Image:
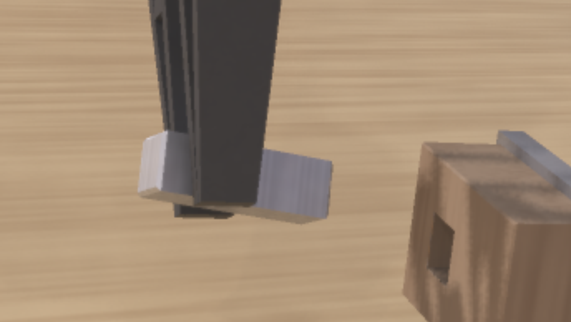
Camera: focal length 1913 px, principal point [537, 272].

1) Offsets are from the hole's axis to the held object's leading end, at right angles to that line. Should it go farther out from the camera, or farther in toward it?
Farther out from the camera, 1.1 mm.

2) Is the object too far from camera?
No

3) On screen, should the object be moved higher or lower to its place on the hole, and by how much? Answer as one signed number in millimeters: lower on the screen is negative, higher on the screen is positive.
-7.4 mm

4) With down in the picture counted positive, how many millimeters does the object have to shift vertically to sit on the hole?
7.4 mm

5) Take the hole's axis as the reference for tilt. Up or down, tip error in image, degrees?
Down 8°

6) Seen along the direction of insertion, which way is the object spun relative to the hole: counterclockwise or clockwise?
It's spun counterclockwise.

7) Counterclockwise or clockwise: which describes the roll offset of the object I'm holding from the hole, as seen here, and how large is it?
Counterclockwise, 25°.

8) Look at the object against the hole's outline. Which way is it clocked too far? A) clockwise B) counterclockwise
B

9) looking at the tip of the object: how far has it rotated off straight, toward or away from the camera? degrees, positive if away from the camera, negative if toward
+7°

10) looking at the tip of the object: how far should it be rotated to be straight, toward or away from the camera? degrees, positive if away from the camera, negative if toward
-7°
